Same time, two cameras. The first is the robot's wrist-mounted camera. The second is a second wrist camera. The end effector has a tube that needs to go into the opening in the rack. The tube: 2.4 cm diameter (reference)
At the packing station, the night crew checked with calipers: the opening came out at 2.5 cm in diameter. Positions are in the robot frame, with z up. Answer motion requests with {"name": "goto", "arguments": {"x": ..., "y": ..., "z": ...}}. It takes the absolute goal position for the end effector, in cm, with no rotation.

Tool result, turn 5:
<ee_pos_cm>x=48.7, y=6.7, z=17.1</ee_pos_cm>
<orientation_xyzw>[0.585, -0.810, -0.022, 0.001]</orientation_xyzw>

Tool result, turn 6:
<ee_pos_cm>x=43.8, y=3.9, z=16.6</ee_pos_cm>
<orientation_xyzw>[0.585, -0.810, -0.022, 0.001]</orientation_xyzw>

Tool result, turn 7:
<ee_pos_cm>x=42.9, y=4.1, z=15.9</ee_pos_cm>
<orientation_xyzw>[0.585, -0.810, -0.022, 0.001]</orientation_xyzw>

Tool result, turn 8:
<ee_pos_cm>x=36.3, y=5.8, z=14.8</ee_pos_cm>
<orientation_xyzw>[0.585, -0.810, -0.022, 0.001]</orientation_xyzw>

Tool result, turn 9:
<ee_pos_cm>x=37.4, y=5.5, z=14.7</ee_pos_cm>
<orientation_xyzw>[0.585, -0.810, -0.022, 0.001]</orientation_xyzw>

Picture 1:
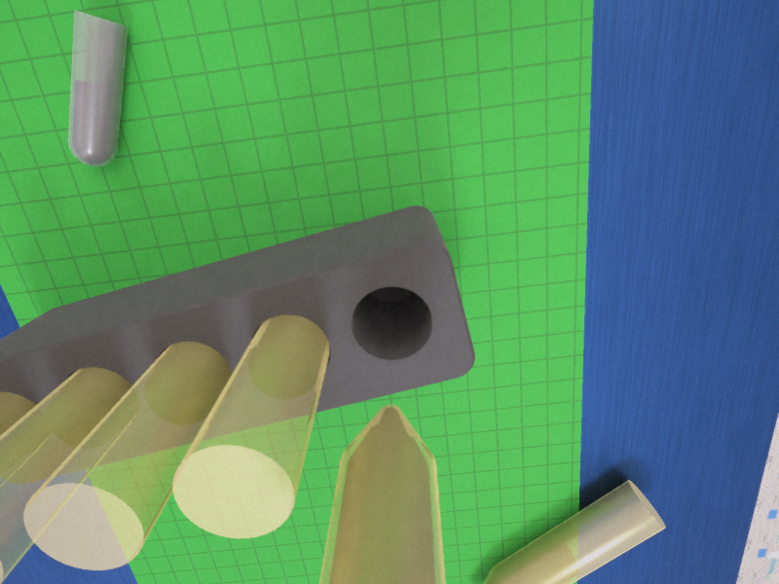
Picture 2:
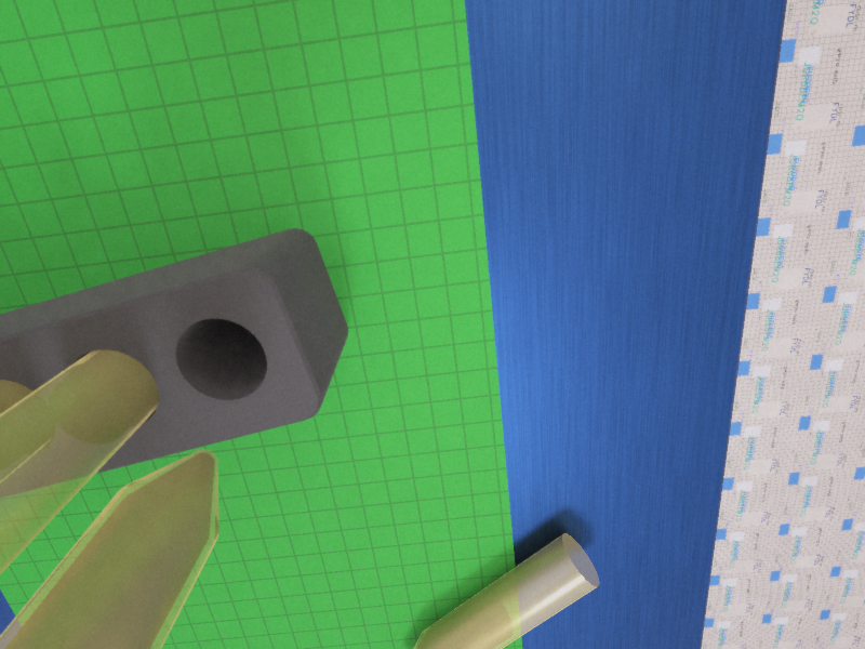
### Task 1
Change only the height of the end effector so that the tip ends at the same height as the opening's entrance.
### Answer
{"name": "goto", "arguments": {"x": 37.4, "y": 5.5, "z": 13.0}}
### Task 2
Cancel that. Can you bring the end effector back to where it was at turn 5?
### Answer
{"name": "goto", "arguments": {"x": 48.7, "y": 6.7, "z": 17.1}}
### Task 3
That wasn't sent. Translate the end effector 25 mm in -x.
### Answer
{"name": "goto", "arguments": {"x": 34.9, "y": 5.5, "z": 14.7}}
